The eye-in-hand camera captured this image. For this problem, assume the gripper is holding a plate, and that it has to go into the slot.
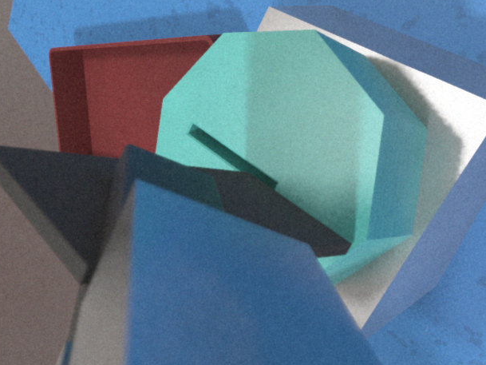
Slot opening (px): [228, 156]
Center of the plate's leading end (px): [293, 210]
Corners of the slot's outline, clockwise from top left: [192, 123], [276, 182], [270, 194], [187, 133]
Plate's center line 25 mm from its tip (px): [244, 209]
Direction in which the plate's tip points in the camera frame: [0.69, 0.11, 0.72]
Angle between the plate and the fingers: 51 degrees

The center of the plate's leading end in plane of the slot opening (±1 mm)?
Yes
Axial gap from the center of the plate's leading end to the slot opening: 0.7 mm
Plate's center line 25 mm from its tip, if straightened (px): [246, 211]
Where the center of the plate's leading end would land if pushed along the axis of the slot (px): [294, 210]
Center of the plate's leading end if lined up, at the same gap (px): [227, 156]

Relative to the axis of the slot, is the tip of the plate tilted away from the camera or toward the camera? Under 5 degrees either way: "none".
none

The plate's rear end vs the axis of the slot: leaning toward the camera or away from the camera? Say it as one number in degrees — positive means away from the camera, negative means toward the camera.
1

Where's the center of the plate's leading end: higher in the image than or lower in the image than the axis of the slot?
Lower

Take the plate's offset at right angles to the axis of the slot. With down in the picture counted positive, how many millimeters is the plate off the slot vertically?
15.7 mm

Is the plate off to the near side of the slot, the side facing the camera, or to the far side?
near

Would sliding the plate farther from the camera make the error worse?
No

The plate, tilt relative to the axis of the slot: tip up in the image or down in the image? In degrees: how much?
Down, 1 degree
